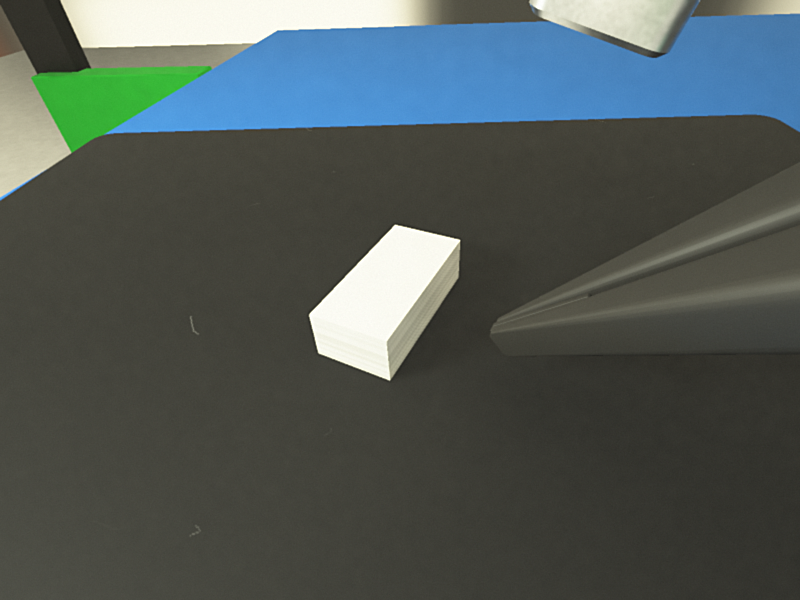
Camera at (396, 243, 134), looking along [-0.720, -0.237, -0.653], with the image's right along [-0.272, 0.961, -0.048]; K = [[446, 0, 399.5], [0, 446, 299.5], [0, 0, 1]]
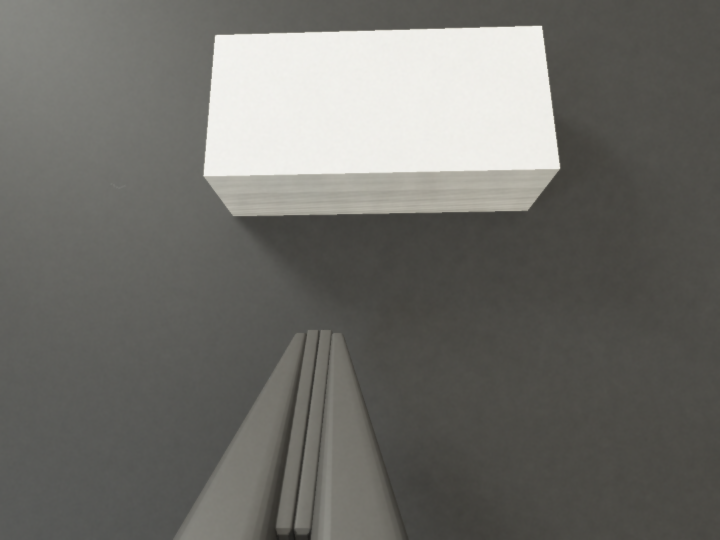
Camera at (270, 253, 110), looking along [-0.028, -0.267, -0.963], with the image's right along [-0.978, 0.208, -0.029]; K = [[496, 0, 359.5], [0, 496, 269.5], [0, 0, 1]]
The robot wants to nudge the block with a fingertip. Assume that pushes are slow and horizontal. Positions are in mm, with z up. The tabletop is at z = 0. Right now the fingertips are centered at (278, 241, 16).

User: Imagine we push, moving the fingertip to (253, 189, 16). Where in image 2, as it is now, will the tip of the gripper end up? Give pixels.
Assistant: (387, 93)

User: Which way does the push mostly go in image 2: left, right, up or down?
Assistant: up

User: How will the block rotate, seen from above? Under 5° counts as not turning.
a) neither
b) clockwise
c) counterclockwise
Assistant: a

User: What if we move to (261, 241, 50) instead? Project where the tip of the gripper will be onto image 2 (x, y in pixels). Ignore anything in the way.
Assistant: (426, 291)

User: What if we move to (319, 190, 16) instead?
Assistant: (87, 157)

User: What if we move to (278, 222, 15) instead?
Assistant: (304, 258)
